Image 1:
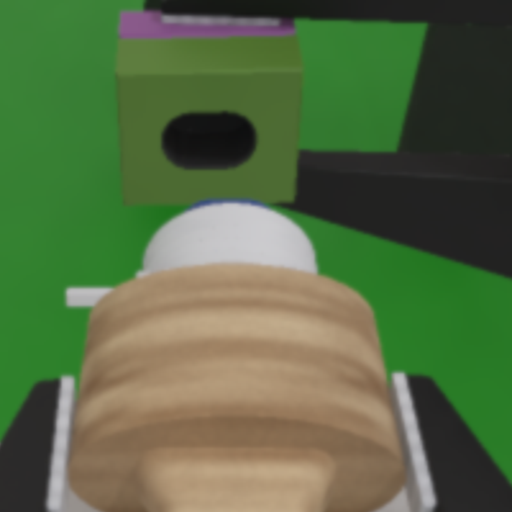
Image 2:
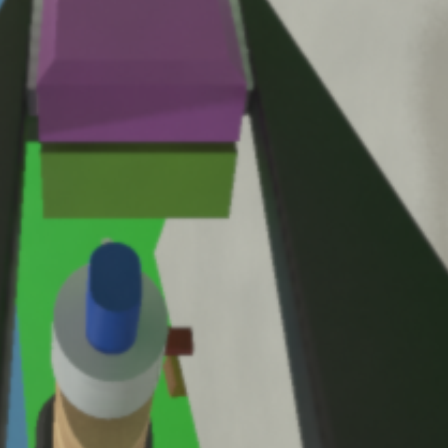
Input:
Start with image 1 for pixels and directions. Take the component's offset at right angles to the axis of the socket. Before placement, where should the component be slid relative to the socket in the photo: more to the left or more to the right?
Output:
It should be slid more to the left.
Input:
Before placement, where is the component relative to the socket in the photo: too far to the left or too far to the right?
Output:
It's too far to the right.
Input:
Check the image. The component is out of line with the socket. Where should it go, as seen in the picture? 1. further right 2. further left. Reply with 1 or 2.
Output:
2
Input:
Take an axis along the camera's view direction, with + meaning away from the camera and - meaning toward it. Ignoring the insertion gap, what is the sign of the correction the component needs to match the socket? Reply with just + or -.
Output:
+
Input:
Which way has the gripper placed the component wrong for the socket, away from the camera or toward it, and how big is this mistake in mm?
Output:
Toward the camera, 1.8 mm.
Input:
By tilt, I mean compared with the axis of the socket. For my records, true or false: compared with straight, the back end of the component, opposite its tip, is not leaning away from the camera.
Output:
True
